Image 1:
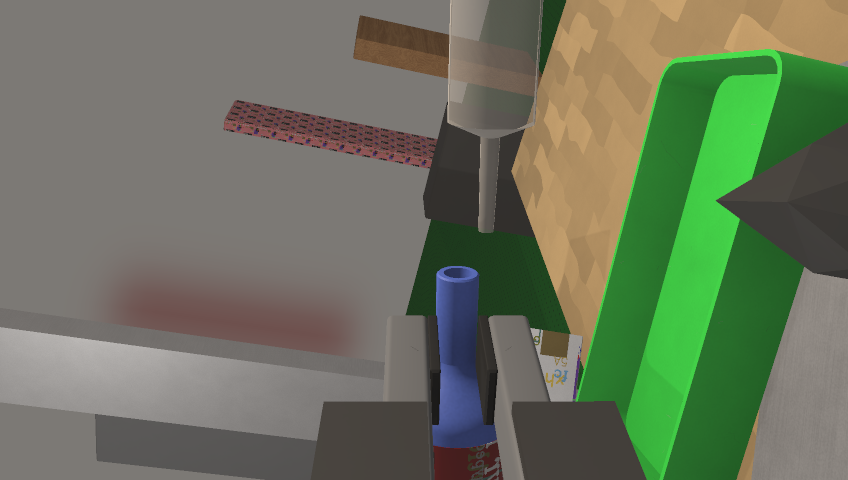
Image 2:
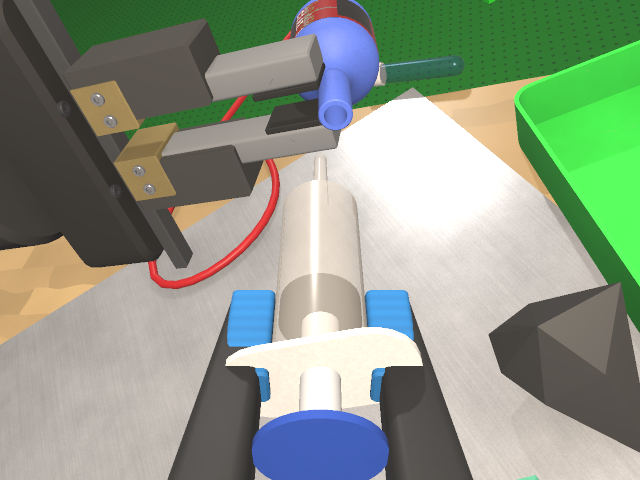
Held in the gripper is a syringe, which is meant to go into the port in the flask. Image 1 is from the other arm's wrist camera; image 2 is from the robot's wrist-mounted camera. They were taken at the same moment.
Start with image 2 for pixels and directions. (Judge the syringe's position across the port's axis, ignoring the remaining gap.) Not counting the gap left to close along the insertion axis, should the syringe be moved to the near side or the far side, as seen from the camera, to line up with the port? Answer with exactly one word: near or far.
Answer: near
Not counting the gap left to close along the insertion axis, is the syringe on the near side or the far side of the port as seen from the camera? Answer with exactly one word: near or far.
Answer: far
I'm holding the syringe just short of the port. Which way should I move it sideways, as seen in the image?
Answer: Right.
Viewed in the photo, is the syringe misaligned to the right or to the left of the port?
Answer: Left
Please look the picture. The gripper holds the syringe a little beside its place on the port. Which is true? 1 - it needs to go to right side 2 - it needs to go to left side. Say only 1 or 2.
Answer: 1
